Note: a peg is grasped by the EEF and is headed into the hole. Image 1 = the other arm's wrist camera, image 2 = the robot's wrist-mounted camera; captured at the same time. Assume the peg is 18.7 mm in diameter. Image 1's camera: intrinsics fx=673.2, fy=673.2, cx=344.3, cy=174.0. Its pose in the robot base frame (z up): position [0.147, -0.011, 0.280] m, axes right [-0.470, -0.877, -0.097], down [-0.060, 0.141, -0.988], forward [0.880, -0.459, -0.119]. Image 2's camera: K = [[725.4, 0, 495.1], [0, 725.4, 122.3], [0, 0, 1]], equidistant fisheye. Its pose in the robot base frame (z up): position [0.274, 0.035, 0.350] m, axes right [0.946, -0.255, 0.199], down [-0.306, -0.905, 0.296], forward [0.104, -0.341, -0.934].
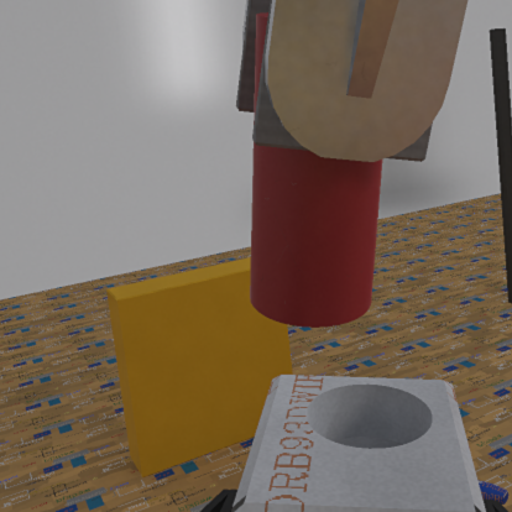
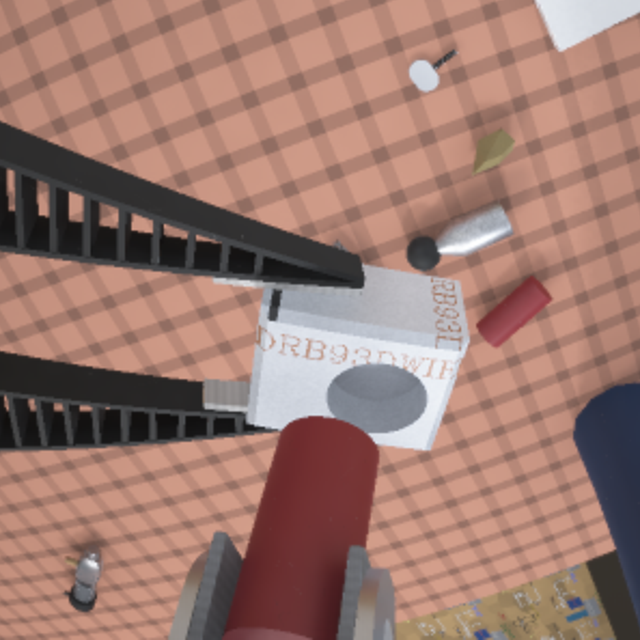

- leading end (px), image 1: (311, 296)
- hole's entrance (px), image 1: (369, 413)
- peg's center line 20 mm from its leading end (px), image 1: (317, 172)
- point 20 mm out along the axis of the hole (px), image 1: (371, 304)
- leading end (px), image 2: (328, 450)
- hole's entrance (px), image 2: (377, 399)
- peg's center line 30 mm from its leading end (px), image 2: (298, 589)
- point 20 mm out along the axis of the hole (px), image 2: (378, 469)
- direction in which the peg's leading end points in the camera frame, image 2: [0.00, -0.41, 0.91]
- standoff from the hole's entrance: 24.9 mm
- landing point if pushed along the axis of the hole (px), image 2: (333, 360)
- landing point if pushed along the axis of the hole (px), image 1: (309, 446)
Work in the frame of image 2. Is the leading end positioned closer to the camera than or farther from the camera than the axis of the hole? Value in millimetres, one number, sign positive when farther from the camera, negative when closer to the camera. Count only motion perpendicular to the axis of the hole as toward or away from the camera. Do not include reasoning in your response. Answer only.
-11.1
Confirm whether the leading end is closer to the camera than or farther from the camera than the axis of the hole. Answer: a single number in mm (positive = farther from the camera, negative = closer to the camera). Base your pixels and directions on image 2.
-11.1
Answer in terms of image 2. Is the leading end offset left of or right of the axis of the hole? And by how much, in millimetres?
left, 9.4 mm
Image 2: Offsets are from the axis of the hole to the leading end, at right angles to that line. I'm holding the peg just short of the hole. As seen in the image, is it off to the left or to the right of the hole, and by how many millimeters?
To the left, 9.4 mm
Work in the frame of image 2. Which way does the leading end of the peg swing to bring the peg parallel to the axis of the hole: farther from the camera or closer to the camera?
farther
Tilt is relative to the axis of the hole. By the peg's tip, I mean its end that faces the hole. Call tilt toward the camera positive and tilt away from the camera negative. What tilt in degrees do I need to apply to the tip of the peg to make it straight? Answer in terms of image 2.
-2°
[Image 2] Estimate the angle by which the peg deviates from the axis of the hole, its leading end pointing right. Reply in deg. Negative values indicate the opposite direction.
8
